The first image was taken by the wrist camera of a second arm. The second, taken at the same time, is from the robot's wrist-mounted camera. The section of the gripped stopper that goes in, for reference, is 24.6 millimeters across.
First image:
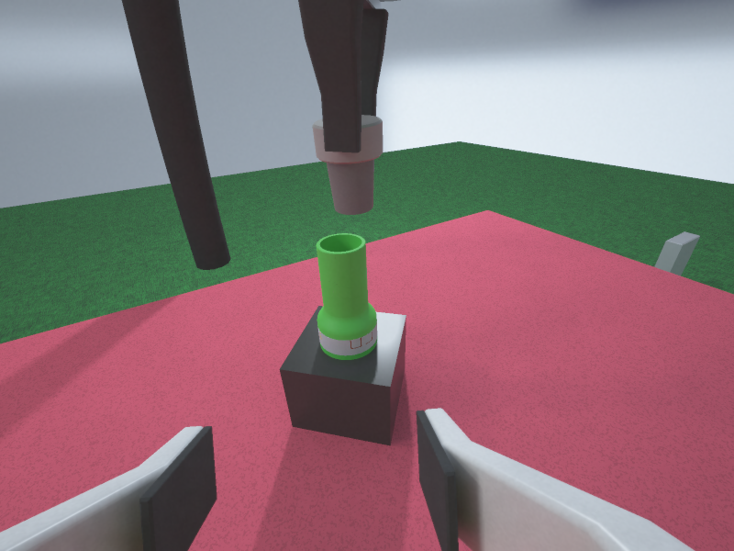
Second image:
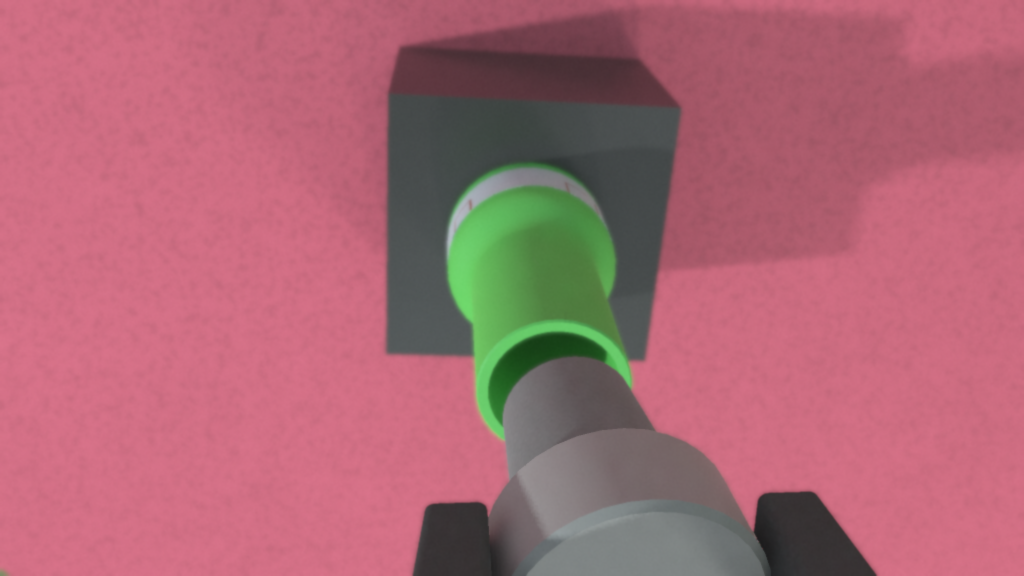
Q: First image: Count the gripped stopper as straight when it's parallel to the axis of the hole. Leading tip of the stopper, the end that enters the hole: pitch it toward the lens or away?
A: Toward the lens
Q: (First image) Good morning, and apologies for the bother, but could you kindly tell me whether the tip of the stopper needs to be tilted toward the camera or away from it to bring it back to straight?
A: Toward
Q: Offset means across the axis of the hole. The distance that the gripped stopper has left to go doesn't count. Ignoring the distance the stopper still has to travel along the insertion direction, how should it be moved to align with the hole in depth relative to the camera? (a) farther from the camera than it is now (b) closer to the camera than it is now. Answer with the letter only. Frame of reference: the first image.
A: a
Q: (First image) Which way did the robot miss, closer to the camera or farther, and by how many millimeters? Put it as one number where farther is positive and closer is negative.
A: -2.1 mm
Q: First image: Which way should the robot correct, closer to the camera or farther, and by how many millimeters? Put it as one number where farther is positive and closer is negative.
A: +2.1 mm
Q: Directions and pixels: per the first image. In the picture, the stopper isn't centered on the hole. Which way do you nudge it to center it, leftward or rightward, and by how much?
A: Leftward, 9.0 mm
